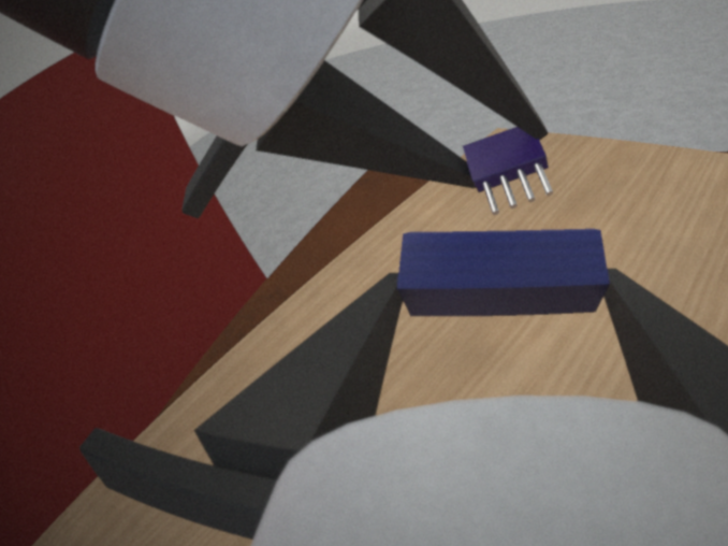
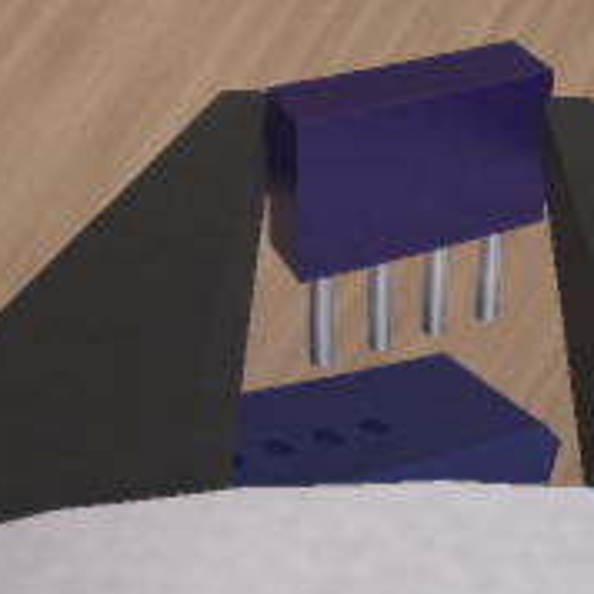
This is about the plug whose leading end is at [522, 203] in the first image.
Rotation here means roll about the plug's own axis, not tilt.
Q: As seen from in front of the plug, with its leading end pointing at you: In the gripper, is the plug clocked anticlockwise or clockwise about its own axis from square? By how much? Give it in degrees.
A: 27° clockwise
